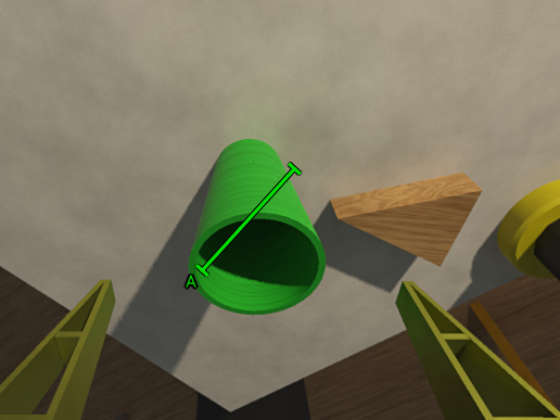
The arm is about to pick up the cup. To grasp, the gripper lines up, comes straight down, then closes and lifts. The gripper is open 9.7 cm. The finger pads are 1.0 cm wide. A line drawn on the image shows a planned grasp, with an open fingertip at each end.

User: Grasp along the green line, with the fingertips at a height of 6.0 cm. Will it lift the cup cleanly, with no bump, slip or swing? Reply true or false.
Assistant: true
